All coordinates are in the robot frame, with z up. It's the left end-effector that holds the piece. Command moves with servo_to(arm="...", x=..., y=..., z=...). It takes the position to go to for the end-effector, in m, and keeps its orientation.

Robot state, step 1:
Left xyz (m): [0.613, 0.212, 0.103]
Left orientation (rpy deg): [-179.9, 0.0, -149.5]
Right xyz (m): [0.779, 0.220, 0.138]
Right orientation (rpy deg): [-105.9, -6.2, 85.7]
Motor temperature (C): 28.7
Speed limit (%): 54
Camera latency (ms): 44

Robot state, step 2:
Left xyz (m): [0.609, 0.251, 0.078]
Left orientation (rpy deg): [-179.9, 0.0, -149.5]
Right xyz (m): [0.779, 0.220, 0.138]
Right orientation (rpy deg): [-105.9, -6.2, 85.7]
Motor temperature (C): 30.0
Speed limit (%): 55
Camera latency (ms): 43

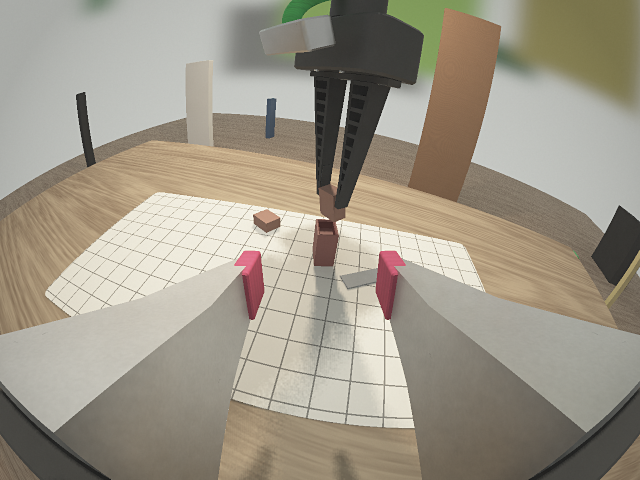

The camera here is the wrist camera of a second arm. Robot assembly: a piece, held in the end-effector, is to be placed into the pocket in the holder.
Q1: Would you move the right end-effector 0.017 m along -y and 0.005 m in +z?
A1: servo_to(arm="right", x=0.779, y=0.203, z=0.143)

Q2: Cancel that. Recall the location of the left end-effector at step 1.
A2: [0.613, 0.212, 0.103]
